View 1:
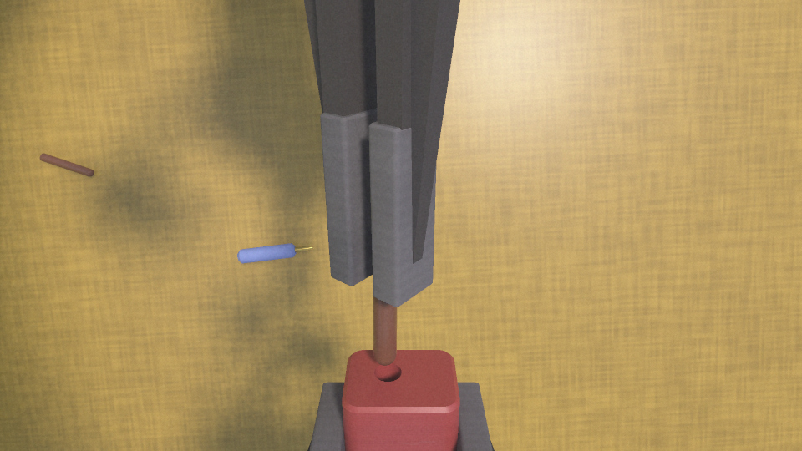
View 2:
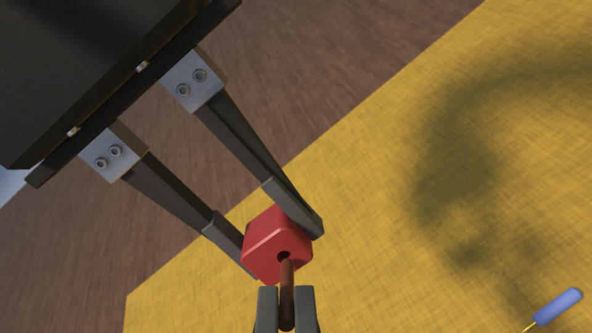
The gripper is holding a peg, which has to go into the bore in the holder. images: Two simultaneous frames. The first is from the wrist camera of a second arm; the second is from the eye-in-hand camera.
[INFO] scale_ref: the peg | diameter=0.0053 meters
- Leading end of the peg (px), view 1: (385, 362)
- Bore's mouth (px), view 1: (388, 372)
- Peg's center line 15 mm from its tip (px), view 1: (385, 309)
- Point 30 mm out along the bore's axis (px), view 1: (386, 258)
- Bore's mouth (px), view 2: (284, 257)
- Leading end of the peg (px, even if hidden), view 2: (287, 260)
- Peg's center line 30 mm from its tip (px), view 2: (286, 317)
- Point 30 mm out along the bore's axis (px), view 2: (284, 312)
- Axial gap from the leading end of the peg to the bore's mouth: 2.0 mm
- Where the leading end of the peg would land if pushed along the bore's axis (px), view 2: (287, 257)
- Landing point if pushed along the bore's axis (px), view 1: (385, 369)
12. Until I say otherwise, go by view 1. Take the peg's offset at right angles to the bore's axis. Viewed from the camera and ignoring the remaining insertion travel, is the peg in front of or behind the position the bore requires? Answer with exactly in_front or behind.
behind
